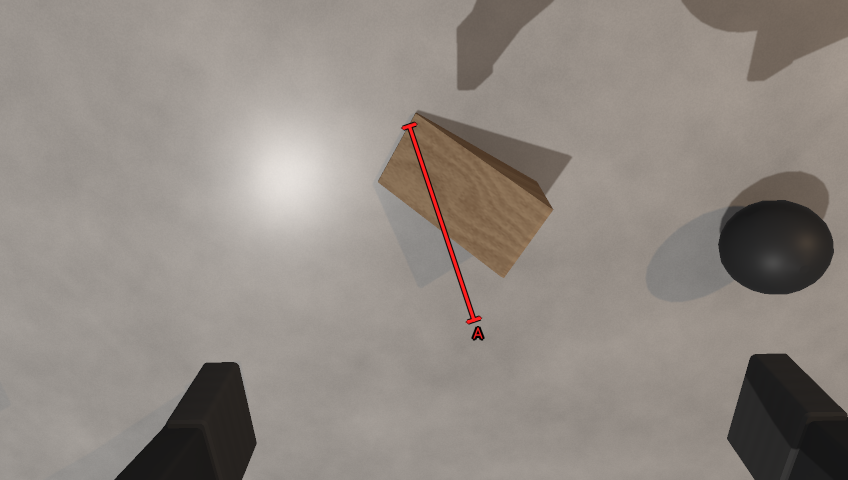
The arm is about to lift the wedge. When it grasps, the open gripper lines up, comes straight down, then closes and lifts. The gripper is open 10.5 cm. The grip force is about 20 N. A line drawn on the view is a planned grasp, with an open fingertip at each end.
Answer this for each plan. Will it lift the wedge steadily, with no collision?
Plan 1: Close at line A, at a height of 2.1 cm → No.
